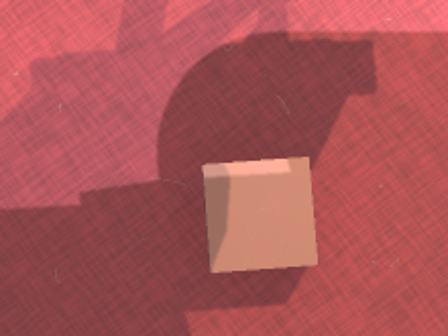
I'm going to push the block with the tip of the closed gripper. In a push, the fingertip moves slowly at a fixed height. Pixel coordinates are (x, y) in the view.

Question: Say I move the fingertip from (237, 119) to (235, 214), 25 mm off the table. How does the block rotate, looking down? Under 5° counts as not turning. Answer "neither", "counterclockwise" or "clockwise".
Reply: counterclockwise
